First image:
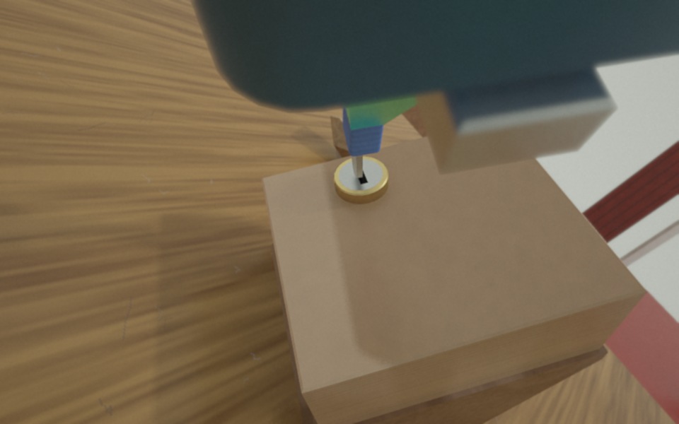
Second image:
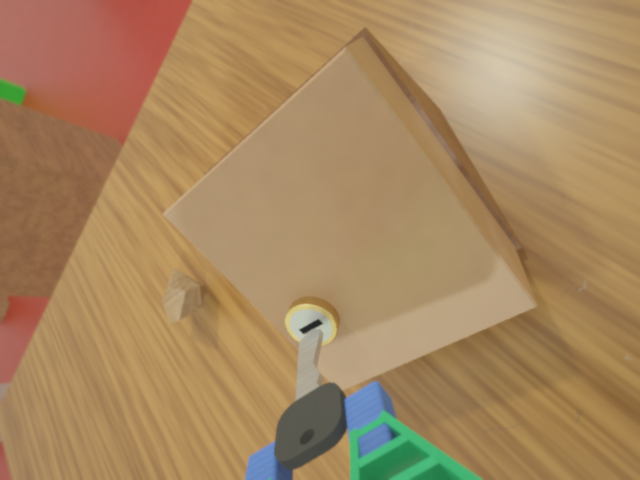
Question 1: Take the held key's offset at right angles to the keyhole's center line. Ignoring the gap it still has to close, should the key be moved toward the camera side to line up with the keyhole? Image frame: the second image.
Yes

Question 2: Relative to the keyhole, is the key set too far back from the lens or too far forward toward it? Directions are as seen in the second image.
Too far back from the lens, 0.8 mm.

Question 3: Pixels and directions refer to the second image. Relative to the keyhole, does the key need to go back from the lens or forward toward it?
Forward toward the lens, 0.8 mm.

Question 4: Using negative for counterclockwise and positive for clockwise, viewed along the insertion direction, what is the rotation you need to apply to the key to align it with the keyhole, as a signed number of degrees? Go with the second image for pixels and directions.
-4°

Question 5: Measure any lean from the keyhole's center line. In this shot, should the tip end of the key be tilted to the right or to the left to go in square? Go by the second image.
It should be tilted to the right.

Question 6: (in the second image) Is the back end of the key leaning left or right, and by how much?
Right, 9°

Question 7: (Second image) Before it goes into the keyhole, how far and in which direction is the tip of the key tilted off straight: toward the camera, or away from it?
16° away from the camera

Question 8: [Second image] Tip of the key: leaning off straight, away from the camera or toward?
Away

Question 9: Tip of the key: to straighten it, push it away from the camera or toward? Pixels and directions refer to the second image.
Toward

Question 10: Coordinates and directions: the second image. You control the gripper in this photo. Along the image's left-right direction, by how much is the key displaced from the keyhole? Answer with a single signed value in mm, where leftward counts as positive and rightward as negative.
-0.9 mm

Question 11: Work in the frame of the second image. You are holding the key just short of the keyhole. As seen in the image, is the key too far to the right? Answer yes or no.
Yes

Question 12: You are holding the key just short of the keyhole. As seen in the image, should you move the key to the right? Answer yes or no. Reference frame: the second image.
No
